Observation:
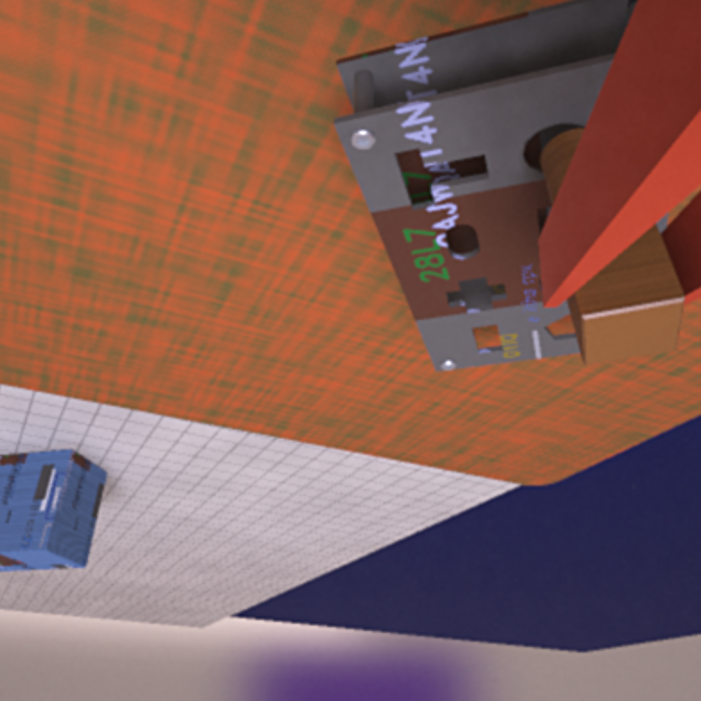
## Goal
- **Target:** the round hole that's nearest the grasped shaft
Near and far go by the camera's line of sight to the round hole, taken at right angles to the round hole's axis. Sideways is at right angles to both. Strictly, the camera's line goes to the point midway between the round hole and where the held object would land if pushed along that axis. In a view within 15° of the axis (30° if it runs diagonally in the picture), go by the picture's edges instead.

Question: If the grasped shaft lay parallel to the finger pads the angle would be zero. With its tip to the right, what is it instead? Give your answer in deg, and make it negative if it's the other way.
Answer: -2

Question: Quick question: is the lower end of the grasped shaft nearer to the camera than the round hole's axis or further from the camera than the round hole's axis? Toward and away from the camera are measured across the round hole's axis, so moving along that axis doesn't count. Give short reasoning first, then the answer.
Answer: Tip at [571, 148], round hole at [557, 152]
Gap along the axis ≈ 2.6 mm
Pushed straight in, it lands at [569, 141]
Its miss has a component of 7.7 px nearer to the camera
Scale that way ≈ 3.02 px/mm
Offset = 7.7 / 3.02 = 2.5 mm
Final answer: nearer

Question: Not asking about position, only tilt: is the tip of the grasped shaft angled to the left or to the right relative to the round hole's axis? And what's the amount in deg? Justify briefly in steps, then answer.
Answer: Tip at [571, 148]
50 mm back along its center line: [628, 325]
If it were straight, that would be at [614, 330]
The difference has a component of 14.1 px to the right
At about 5.6 px/mm, that's 14.1 / 5.6 = 2.5 mm
Its rear end leans asin(2.5 / 50) = 3° that way, so its tip points to the left
Final answer: left, 3°

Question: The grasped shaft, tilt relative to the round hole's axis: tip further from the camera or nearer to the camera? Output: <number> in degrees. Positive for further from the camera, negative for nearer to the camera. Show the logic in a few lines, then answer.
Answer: Tip at [571, 148]
50 mm back along its center line: [628, 325]
If it were straight, that would be at [614, 330]
The difference has a component of 2.2 px nearer to the camera
At about 2.64 px/mm, that's 2.2 / 2.64 = 0.8 mm
Its rear end leans asin(0.8 / 50) = 1° that way, so its tip points further from the camera
Final answer: 1
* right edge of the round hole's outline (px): [591, 143]
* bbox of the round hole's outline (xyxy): [523, 127, 591, 176]
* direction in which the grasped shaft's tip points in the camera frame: [-0.03, -0.81, 0.59]
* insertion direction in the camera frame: [0.01, -0.83, 0.56]
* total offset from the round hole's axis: 4.2 mm
